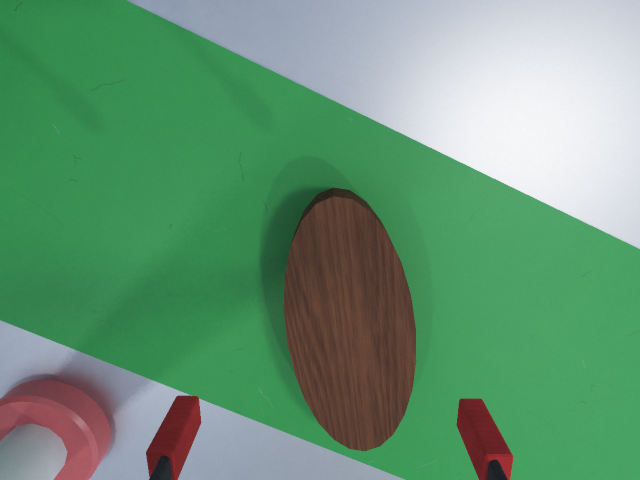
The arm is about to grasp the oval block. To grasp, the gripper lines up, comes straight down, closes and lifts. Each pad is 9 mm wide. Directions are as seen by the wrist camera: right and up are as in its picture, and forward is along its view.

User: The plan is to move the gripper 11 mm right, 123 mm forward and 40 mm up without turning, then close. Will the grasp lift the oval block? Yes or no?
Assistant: Yes

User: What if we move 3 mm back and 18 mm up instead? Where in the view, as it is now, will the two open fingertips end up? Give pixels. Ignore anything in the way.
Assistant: [198, 361] and [459, 363]

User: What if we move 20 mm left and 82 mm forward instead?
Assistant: [206, 349] and [370, 350]
